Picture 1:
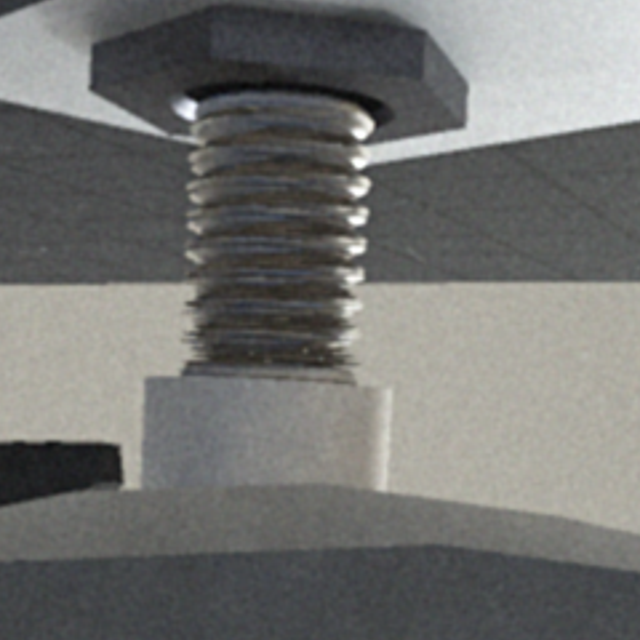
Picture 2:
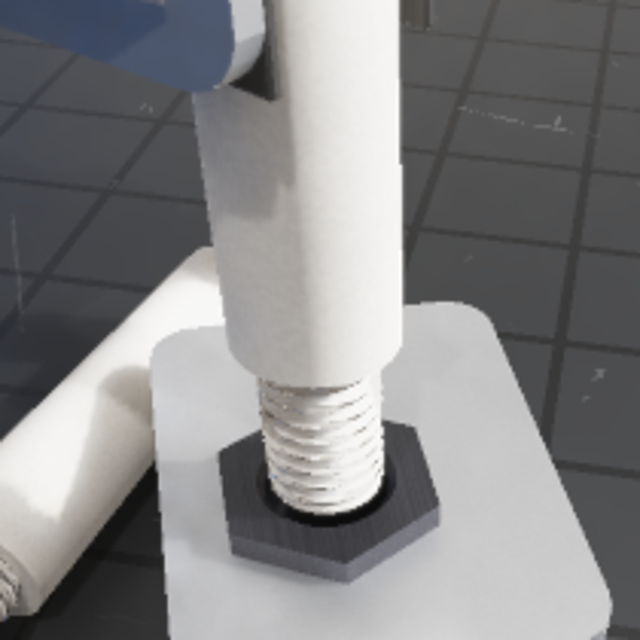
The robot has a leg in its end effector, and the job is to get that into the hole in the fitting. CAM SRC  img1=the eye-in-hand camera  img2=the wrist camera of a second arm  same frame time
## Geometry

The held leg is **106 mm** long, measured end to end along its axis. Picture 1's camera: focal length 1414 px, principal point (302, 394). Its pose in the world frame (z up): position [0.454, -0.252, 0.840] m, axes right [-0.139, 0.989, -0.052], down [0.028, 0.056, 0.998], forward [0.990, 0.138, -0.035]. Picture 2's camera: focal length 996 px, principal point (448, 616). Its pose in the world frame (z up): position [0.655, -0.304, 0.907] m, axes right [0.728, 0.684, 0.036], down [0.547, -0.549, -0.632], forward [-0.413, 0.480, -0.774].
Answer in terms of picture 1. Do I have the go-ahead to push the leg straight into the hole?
Yes. It's lined up and straight, so push it straight in.
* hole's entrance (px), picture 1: (282, 110)
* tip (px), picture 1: (282, 112)
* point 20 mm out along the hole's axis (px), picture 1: (270, 340)
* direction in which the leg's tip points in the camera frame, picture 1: [0.05, -1.00, 0.04]
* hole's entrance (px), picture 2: (326, 477)
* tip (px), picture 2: (326, 476)
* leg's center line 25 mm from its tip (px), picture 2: (314, 323)
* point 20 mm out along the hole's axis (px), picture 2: (317, 358)
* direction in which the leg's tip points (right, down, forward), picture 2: [-0.04, 0.63, 0.77]
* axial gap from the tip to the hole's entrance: 0 mm
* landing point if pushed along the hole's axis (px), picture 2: (326, 477)
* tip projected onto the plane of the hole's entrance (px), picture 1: (282, 110)
